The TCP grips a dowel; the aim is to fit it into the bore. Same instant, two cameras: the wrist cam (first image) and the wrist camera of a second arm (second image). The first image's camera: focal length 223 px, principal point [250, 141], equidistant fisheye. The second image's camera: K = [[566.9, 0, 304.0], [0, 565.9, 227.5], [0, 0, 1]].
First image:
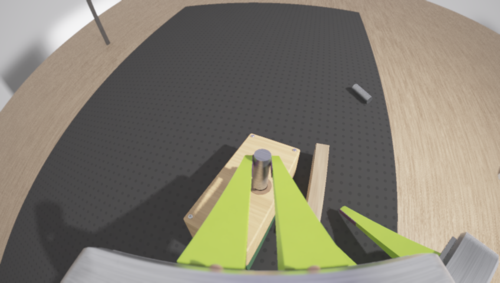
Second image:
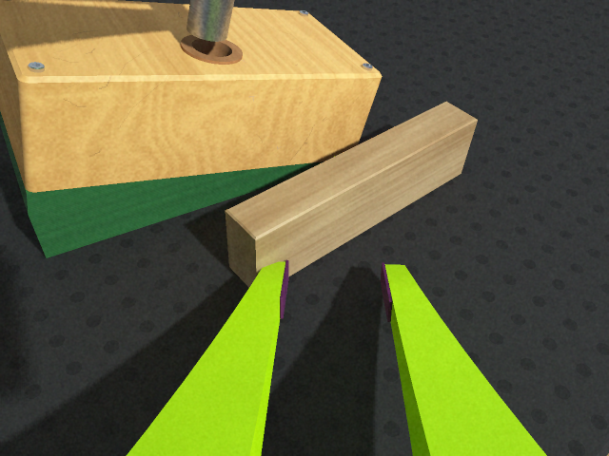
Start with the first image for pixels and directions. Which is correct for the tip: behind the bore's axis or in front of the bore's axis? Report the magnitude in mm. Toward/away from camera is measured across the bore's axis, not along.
in front, 3.2 mm
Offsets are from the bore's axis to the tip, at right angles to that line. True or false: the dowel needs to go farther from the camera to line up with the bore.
True
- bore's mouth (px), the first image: [260, 184]
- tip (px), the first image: [259, 183]
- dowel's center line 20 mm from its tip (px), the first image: [261, 168]
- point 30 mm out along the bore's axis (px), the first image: [261, 163]
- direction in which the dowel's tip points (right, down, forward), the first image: [-0.03, 0.75, 0.66]
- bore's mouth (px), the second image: [212, 47]
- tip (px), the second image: [207, 32]
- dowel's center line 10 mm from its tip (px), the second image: [212, 3]
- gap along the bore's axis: 5.8 mm
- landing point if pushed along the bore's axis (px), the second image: [204, 48]
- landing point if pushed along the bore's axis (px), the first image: [259, 187]
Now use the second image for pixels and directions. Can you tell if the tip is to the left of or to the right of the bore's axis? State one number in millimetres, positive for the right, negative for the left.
-2.5
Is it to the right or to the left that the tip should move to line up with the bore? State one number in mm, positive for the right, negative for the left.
2.5
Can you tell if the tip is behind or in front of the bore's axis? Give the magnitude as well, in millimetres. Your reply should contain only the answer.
in front, 2.1 mm
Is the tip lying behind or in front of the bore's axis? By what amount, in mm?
in front, 2.1 mm
